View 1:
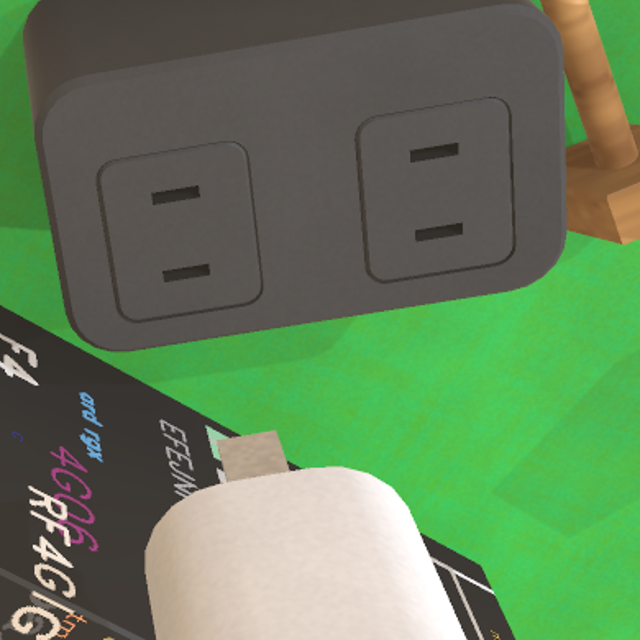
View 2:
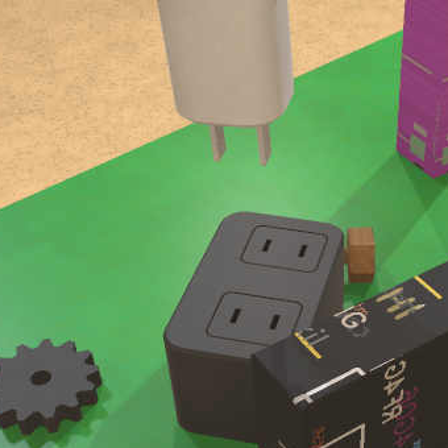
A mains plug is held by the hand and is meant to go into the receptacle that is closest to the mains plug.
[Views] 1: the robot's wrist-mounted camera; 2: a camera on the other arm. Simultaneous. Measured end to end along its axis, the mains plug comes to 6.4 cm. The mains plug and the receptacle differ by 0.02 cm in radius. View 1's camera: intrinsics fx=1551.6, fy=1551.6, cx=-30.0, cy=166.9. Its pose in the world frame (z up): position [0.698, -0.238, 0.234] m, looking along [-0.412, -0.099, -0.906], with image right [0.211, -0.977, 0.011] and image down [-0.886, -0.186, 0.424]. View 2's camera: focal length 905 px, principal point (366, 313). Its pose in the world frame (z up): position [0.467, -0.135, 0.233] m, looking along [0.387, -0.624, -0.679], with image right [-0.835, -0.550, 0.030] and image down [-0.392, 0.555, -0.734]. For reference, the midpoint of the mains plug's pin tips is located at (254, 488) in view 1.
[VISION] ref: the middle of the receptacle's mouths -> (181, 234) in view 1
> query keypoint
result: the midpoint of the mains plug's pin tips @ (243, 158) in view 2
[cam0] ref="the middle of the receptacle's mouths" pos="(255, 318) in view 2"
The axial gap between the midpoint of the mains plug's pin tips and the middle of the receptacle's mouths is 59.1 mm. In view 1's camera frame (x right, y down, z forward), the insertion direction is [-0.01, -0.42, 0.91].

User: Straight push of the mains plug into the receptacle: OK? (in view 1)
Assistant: Not yet. Tilt the mains plug's back end 3 degrees to the far side, pivoting on its tip. Then push it straight in.
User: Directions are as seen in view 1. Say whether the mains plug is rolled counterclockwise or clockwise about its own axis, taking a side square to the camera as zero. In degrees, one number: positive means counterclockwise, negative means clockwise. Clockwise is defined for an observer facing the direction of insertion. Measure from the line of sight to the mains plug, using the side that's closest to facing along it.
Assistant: -6
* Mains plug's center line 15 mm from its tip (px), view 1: (280, 575)
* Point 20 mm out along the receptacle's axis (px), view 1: (201, 305)
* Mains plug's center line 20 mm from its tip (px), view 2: (234, 90)
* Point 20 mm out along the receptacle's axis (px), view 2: (251, 269)
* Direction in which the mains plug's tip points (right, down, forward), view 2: [0.01, 0.74, 0.67]
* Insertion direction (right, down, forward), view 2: [-0.03, 0.73, 0.68]
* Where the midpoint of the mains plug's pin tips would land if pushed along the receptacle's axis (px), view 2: (255, 318)
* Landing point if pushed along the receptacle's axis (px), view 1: (181, 234)
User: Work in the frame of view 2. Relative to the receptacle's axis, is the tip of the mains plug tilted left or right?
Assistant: Right
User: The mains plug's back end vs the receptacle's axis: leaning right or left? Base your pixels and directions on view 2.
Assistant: Left
